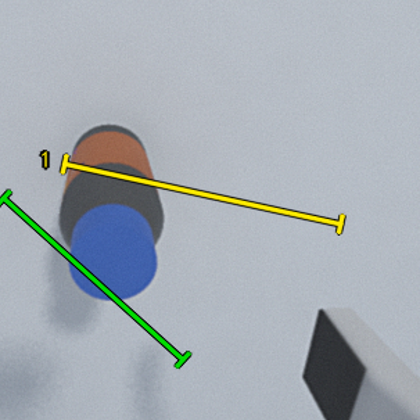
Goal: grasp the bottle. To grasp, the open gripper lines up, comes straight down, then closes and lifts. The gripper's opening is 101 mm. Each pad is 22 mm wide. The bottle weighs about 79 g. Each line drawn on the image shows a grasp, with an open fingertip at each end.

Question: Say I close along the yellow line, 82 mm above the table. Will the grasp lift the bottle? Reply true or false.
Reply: false
